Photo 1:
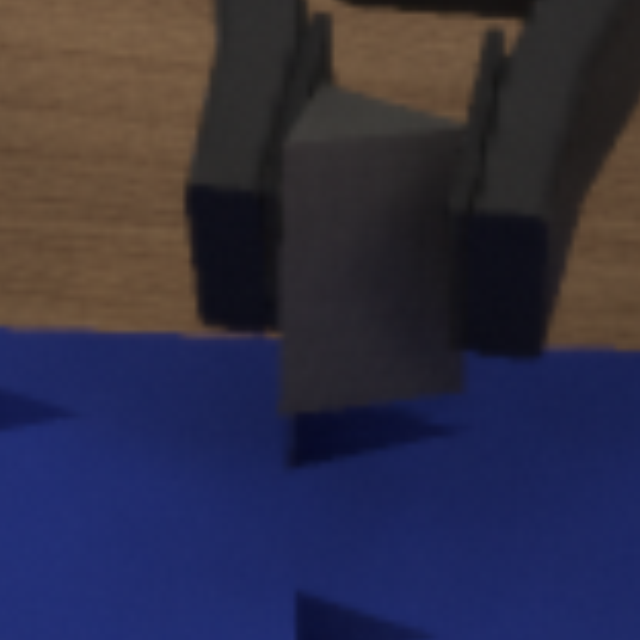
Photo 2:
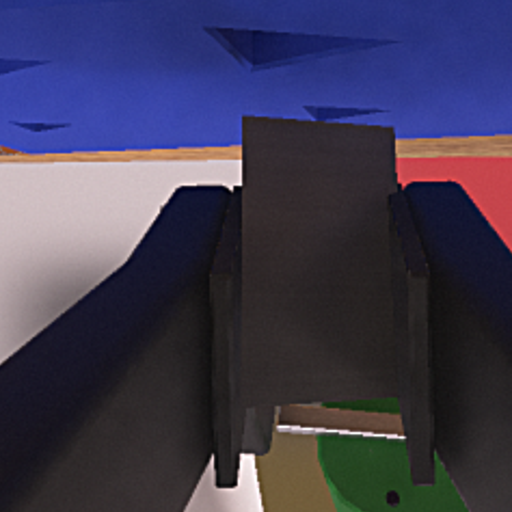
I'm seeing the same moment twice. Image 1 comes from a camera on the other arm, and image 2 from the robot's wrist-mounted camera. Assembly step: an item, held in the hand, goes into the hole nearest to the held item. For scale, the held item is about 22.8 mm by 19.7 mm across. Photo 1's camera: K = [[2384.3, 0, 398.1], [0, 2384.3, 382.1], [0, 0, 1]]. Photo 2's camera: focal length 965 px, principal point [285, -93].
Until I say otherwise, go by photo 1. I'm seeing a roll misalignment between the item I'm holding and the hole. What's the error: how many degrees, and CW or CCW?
8.8° CW
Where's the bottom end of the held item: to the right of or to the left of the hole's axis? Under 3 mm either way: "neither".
neither
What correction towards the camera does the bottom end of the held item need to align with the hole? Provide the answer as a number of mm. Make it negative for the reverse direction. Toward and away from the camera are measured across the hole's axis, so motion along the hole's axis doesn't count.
-7.8
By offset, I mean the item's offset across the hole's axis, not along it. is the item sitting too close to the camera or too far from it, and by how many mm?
too close to the camera, 7.8 mm
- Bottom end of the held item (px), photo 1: [352, 381]
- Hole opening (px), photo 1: [350, 423]
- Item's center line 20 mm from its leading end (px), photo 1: [357, 221]
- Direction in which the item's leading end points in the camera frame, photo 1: [-0.04, 0.91, 0.42]
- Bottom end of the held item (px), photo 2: [296, 128]
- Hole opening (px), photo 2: [285, 48]
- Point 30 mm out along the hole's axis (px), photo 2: [288, 294]
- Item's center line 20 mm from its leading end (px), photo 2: [299, 287]
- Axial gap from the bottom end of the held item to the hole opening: 9.2 mm
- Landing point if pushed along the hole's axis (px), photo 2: [295, 61]
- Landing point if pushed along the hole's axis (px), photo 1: [349, 451]
